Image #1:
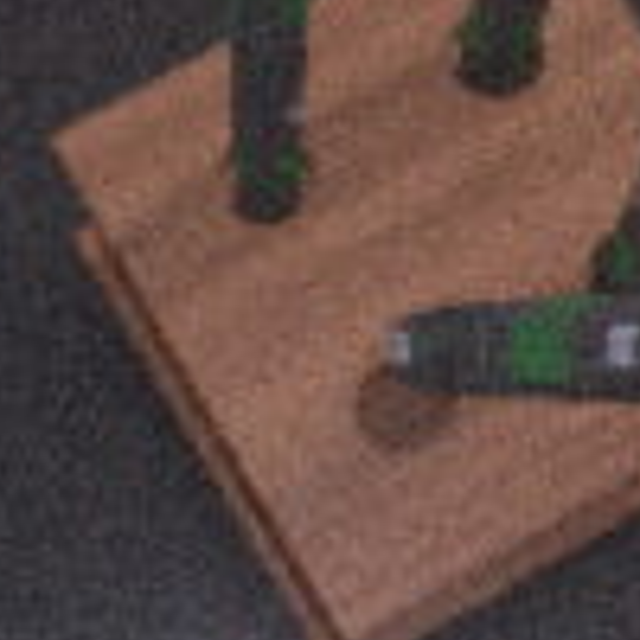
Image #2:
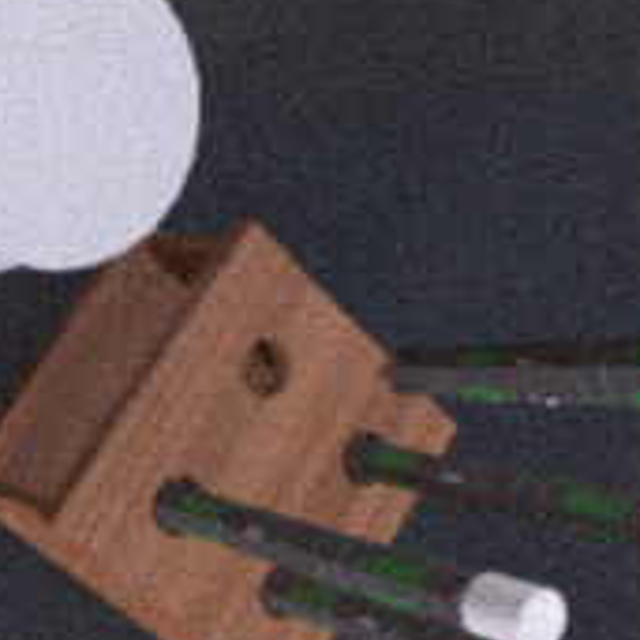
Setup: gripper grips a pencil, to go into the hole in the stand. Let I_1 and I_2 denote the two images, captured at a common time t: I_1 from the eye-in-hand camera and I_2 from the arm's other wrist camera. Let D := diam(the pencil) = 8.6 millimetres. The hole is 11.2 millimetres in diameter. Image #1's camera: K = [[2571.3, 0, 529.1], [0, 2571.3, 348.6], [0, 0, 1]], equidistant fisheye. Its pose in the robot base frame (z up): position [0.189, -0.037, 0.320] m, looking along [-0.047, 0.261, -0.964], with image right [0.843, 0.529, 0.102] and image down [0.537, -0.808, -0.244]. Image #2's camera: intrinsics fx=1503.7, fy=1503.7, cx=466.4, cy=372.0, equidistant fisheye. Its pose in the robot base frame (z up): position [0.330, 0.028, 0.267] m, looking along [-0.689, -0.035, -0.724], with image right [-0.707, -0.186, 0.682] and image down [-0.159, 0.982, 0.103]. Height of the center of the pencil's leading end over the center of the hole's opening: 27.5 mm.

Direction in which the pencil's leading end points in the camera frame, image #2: [-0.38, 0.00, 0.92]
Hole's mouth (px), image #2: x=266, y=368
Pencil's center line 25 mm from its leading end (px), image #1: x=465, y=349
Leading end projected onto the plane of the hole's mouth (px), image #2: x=283, y=356
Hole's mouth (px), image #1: x=403, y=406
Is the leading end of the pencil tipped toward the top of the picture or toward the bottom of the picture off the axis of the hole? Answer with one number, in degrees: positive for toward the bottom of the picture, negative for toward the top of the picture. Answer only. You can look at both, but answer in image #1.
-13
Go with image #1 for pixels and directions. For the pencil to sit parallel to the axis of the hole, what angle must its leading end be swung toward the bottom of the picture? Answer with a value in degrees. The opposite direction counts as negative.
+13
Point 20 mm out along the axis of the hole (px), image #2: x=333, y=380
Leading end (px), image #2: x=378, y=372
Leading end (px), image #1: x=375, y=349
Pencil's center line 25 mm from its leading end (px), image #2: x=431, y=372
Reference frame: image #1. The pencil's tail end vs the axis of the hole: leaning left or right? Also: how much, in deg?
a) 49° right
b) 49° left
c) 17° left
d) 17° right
d
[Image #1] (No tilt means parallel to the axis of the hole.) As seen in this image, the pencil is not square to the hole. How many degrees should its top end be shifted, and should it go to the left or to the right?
17 degrees, to the left
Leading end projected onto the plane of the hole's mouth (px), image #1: x=364, y=410
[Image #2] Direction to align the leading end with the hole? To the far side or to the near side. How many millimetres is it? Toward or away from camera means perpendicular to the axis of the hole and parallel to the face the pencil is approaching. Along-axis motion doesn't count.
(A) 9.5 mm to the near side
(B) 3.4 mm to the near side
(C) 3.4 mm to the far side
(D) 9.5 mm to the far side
B
